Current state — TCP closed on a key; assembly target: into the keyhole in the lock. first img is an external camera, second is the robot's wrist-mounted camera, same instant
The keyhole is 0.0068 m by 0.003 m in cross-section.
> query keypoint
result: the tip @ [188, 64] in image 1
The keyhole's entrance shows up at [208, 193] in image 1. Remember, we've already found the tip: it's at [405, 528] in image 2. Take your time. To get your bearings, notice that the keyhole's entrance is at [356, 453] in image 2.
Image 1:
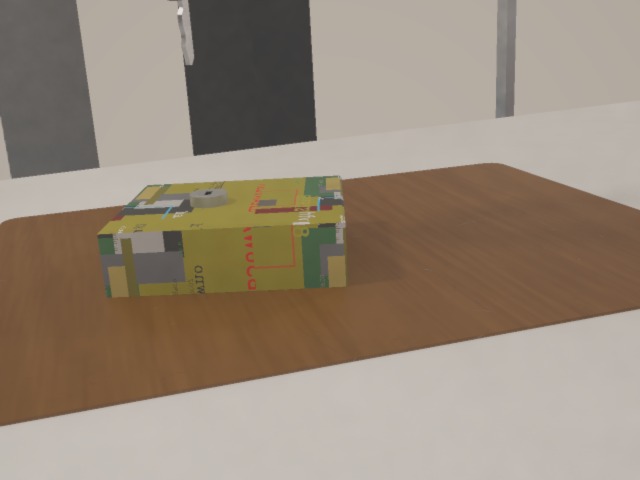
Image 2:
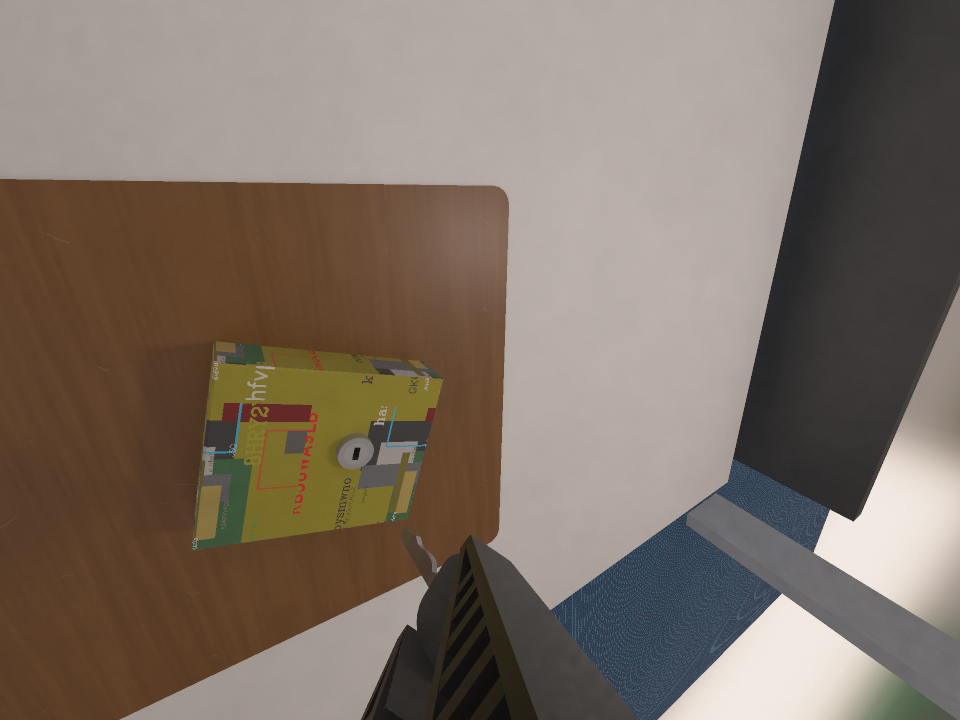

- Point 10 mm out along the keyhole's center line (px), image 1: [206, 171]
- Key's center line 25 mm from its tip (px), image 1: [182, 5]
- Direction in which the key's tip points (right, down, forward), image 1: [0.05, 0.94, 0.34]
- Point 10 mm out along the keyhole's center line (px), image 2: [362, 464]
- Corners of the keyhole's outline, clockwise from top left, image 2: [354, 447], [360, 447], [358, 459], [351, 460]
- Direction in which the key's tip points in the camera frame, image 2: [-0.52, -0.28, 0.80]
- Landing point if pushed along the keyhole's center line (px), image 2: [362, 450]
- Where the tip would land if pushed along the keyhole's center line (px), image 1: [202, 194]
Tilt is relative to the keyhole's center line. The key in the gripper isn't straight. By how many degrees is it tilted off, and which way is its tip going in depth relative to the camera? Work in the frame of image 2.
3°, tip away from the camera
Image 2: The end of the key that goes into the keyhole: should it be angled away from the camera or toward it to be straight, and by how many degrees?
Toward the camera, 3°
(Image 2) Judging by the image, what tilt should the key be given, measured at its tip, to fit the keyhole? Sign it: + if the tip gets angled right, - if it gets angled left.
2°
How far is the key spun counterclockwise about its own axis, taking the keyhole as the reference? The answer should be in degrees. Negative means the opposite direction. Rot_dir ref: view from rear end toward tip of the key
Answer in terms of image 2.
-23
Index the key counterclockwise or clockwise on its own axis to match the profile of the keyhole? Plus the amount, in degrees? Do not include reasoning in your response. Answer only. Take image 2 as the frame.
Counterclockwise, 23°
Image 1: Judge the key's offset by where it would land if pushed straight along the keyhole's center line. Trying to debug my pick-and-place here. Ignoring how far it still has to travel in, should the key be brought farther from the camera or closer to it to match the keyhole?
Farther
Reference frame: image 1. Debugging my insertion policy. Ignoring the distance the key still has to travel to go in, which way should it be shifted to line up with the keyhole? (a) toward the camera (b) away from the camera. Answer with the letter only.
b
